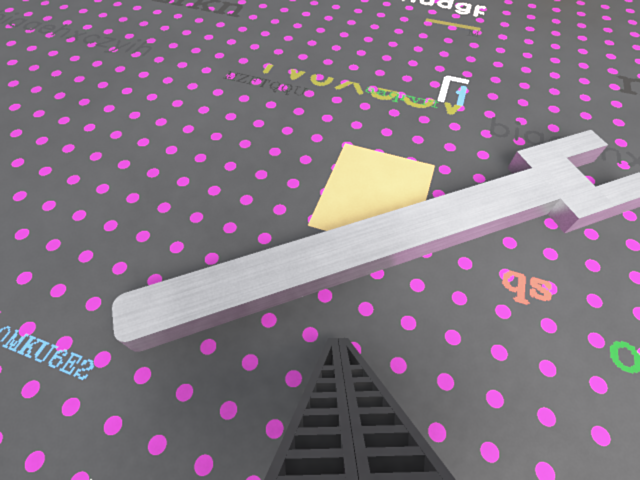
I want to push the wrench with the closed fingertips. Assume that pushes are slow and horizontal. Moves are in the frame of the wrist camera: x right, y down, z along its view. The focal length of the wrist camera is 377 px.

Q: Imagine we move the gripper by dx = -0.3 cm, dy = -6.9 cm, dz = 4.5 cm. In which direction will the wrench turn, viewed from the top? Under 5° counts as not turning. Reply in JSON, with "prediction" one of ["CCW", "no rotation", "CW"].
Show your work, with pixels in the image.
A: The push goes from [337, 347] to [327, 186].
In the image, it goes mostly up.
The center of mass is at [424, 228].
The push's line passes left of the center of mass.
Pushing up, left of the center of mass, turns it clockwise.
Answer: {"prediction": "CW"}

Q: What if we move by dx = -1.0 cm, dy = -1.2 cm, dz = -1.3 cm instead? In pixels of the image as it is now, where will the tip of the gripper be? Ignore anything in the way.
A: [311, 323]

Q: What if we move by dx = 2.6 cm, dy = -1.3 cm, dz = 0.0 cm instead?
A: [405, 314]

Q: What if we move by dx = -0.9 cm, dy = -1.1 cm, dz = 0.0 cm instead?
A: [313, 320]
